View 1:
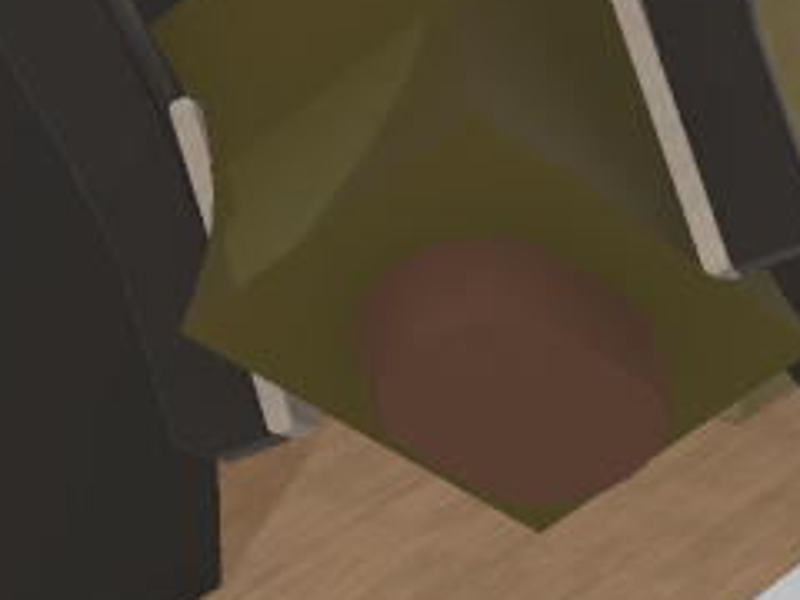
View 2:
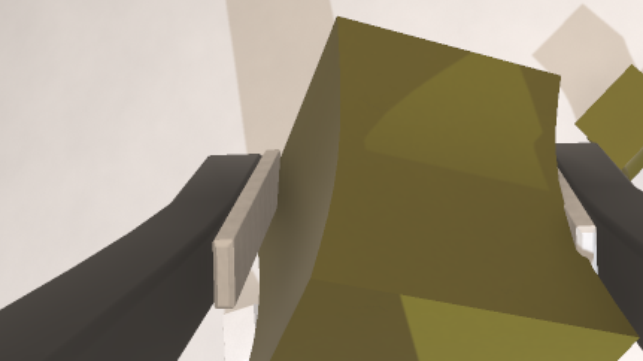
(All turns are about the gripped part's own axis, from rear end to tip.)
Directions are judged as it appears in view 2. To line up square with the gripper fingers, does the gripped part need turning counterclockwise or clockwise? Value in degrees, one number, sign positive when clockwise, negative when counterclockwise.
-21
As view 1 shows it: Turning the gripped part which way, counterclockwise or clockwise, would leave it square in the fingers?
Clockwise
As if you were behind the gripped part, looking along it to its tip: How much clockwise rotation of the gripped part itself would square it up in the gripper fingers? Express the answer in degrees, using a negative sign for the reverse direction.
-21
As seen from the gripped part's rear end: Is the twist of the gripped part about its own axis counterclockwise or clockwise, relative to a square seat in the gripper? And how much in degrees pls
Clockwise, 21°
